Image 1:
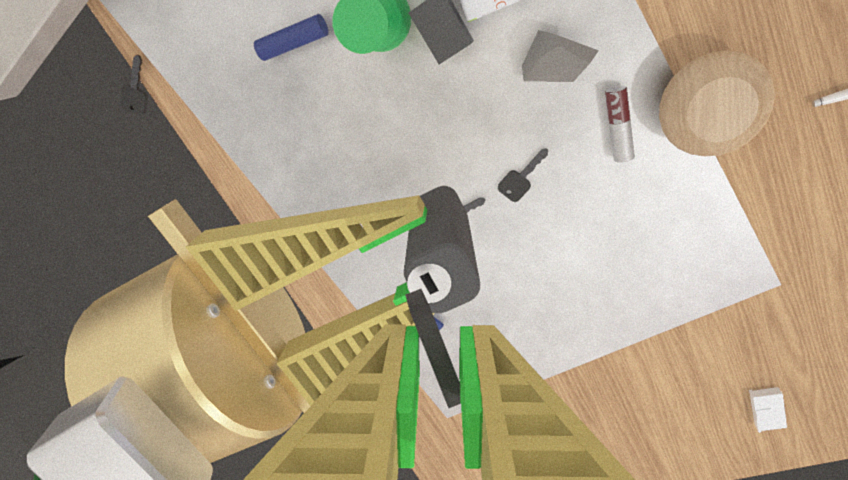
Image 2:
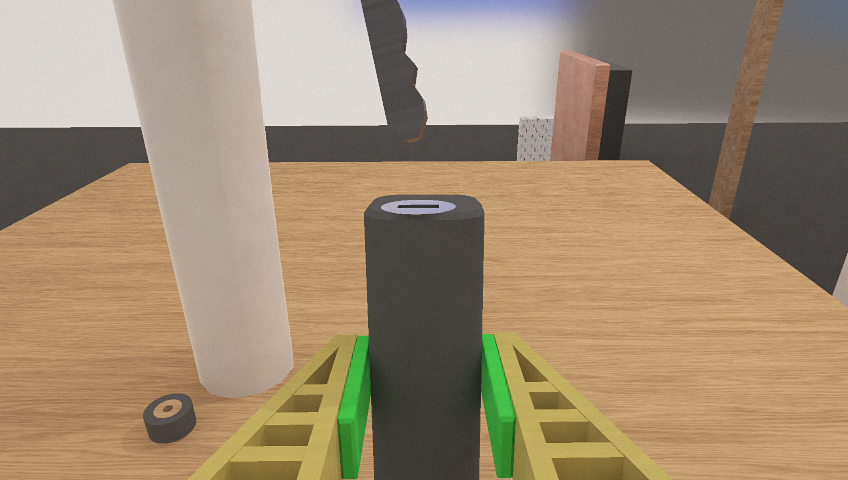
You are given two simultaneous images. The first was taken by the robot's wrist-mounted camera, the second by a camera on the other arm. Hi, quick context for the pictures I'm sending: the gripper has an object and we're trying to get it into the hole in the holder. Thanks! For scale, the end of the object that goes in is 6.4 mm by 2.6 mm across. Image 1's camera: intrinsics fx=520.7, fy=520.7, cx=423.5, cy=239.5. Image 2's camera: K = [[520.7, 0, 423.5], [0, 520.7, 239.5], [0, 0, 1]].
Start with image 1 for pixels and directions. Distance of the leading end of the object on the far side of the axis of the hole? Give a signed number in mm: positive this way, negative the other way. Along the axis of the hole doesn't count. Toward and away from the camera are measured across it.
+1
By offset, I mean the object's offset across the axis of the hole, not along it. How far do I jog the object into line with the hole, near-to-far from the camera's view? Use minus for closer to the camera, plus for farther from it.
-1 mm
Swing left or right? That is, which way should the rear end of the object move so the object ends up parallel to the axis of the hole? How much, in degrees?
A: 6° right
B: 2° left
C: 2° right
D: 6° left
D
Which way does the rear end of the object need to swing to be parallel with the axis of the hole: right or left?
left
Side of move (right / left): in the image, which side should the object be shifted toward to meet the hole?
Right
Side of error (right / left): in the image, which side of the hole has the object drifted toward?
Left
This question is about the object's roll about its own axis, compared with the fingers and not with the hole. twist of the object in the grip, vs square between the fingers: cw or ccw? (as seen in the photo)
ccw
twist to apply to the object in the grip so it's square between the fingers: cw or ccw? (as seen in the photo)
cw
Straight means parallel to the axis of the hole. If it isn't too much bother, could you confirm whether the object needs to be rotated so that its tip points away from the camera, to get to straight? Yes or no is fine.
No
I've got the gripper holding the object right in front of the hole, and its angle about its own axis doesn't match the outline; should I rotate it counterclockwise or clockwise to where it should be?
Rotate it 7° counterclockwise.
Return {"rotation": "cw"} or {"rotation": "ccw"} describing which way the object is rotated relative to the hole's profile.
{"rotation": "cw"}
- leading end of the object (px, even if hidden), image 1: [419, 304]
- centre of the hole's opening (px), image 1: [429, 283]
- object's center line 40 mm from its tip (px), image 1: [435, 348]
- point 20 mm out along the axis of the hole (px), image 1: [428, 319]
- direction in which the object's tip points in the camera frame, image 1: [-0.09, -0.09, 0.99]
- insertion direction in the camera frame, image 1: [0.02, -0.37, 0.93]
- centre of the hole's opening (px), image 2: [418, 206]
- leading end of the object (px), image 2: [413, 140]
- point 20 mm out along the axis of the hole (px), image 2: [416, 80]
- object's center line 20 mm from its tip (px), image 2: [385, 13]
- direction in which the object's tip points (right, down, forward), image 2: [0.21, 0.98, 0.01]
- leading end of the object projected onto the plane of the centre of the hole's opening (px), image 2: [414, 209]
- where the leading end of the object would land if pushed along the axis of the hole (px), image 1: [420, 285]
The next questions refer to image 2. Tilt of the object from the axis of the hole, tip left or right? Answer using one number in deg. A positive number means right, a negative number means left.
+11
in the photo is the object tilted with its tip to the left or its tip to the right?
right
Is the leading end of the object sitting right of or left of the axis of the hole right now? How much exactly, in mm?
left, 1 mm
